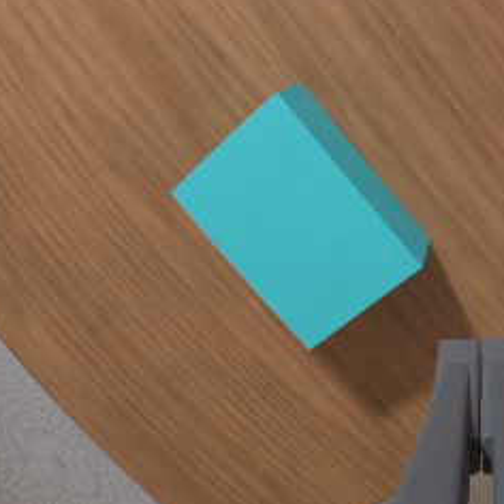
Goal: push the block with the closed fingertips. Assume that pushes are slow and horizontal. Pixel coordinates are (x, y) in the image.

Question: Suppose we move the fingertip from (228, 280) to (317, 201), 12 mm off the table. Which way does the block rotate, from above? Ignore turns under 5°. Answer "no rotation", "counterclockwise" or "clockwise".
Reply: no rotation
